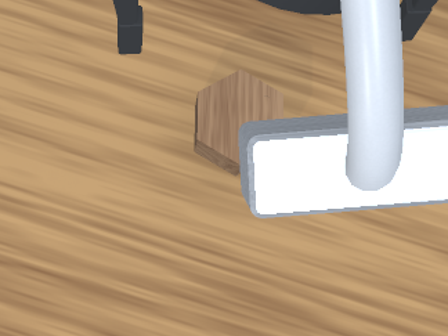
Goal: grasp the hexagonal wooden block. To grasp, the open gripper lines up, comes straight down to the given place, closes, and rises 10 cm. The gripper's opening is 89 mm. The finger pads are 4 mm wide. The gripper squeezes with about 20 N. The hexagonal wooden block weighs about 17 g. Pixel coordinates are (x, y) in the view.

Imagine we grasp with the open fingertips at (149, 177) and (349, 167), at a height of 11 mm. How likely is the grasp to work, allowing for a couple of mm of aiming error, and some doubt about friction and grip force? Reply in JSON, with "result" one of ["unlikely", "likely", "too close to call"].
{"result": "unlikely"}
